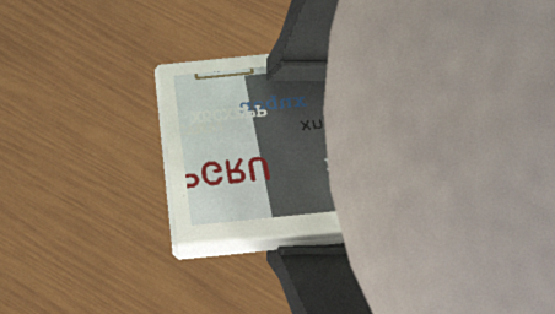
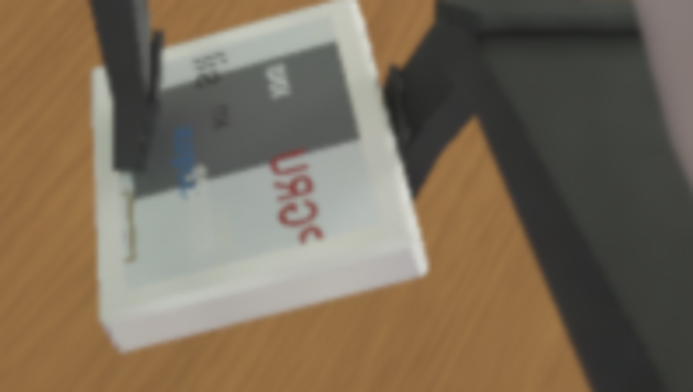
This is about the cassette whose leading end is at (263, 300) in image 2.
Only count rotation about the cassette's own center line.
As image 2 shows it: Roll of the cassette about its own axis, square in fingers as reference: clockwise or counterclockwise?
counterclockwise
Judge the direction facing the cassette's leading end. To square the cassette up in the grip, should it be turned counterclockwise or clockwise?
clockwise
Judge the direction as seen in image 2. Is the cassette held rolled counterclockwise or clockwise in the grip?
counterclockwise
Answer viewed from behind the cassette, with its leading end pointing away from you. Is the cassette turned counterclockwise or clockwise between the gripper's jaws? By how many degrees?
clockwise, 27°
